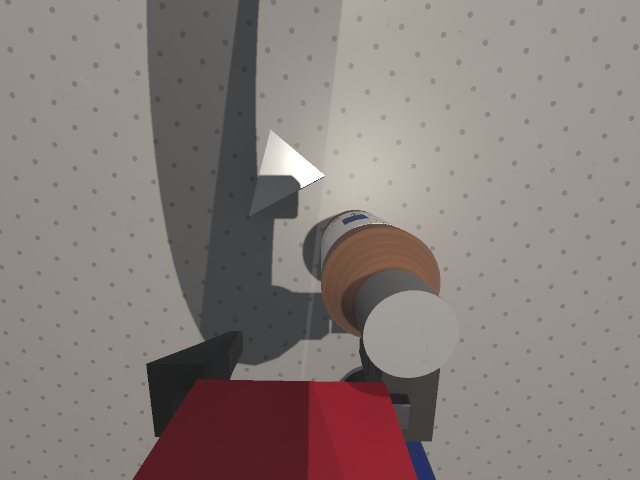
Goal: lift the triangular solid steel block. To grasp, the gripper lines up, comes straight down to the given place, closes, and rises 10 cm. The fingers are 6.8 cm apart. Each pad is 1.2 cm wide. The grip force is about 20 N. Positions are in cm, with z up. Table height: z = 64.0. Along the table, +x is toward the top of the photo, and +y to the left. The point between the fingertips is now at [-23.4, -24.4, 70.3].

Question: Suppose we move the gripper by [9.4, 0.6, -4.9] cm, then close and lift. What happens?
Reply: It's held firmly, and lifts cleanly.
